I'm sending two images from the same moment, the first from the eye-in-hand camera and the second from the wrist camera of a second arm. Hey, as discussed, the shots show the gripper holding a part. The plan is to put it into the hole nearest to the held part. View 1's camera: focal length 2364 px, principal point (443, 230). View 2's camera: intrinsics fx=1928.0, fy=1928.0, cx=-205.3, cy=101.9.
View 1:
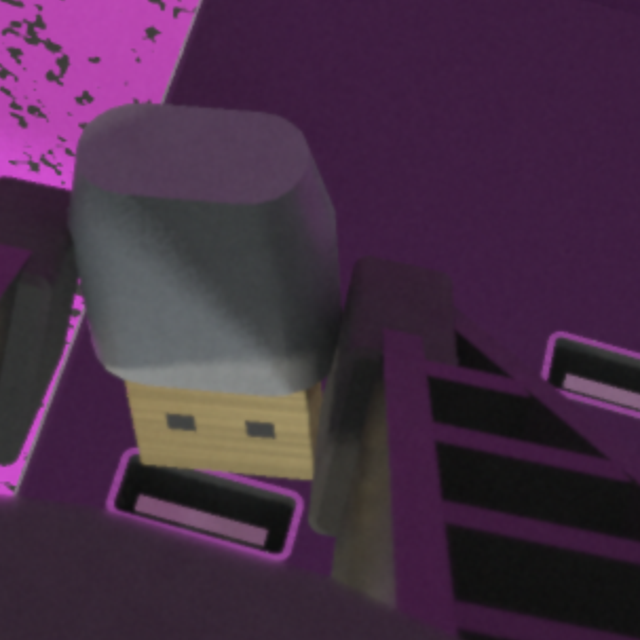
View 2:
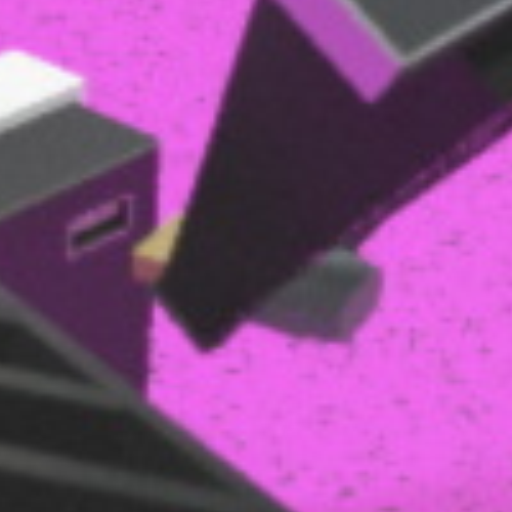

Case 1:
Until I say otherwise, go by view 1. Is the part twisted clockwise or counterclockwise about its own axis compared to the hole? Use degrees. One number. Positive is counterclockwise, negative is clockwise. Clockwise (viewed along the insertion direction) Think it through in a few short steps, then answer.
Across its tip, its midline runs from (146, 438) to (320, 454)
Matched to the hole, that would run from (148, 433) to (319, 460)
So it's rolled about 4° counterclockwise
So: +4
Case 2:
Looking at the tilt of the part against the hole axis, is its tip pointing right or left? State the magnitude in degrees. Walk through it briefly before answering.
Tip at (233, 446)
30 mm back along its center line: (192, 156)
If it were straight, that would be at (302, 164)
The difference has a component of 109.1 px left
At about 17.21 px/mm, that's 109.1 / 17.21 = 6.3 mm
Its rear end leans asin(6.3 / 30) = 12° that way, so its tip points right
So: 12 degrees right
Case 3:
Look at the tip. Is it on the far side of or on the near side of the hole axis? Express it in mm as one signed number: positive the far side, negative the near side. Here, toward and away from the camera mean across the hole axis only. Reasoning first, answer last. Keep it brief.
View 1: tip at (233, 446), hole at (205, 504)
View 2: tip at (154, 244), hole at (99, 226)
Let g be the gap along the axis, d the offset away from view 1's camera, and s the offset to the right in view 1
s ≈ 0.9 mm
In view 1 it looks 4.2 mm out along the axis: 0.54 g + 0.84 d = 4.2
In view 2 it looks 7.8 mm out along the axis: 0.81 g + 0.38 d - 0.45 s = 7.8
Solving: g = 11.1 mm, d = -2.2 mm
So: -2.2
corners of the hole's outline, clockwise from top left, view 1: (130, 452), (298, 498), (281, 557), (111, 509)
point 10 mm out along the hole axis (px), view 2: (152, 252)
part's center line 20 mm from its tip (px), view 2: (288, 283)
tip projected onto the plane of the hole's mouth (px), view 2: (95, 215)
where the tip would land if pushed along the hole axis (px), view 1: (212, 532)
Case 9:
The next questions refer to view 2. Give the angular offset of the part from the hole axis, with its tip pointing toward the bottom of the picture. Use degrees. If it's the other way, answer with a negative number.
+9
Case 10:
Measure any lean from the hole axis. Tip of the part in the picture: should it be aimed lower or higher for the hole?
higher
